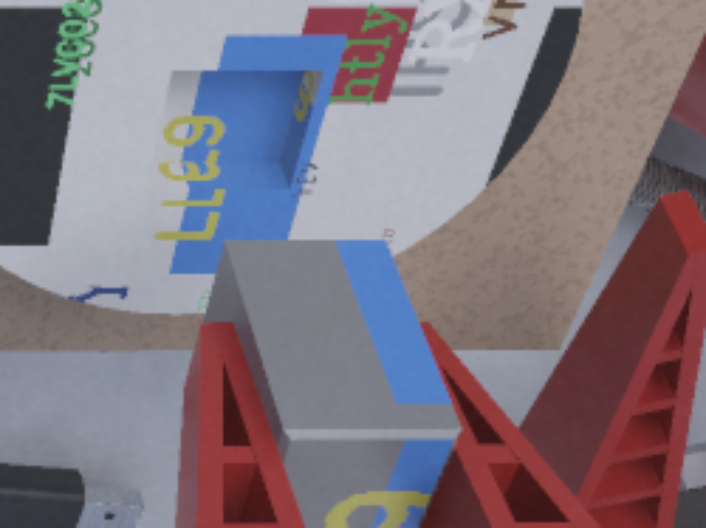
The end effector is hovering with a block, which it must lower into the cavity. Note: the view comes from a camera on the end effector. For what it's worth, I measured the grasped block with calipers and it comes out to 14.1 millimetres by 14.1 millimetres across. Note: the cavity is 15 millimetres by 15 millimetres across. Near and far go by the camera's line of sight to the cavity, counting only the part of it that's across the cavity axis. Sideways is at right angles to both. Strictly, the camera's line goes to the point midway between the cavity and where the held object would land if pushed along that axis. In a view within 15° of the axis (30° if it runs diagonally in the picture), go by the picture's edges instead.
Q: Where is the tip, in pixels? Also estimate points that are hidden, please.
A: [285, 295]
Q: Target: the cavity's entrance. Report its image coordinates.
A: [232, 132]
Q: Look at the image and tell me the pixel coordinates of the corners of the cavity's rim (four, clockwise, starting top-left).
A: [171, 70], [323, 70], [289, 189], [146, 189]
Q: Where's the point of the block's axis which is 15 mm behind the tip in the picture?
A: [325, 414]
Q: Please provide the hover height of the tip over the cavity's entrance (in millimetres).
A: 26
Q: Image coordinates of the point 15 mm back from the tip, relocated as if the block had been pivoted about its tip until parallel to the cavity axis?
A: [325, 414]
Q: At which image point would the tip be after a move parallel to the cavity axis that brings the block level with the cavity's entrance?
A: [227, 122]
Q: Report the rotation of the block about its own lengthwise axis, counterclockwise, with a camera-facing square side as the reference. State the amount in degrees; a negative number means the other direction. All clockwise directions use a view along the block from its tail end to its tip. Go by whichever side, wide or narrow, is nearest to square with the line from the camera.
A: -25
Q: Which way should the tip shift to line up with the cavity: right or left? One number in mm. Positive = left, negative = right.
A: 0
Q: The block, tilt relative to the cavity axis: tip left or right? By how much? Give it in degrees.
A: 0°
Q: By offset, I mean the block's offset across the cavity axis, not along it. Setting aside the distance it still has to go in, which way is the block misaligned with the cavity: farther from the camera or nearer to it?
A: Nearer
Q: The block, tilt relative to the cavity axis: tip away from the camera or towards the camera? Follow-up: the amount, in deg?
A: 0°
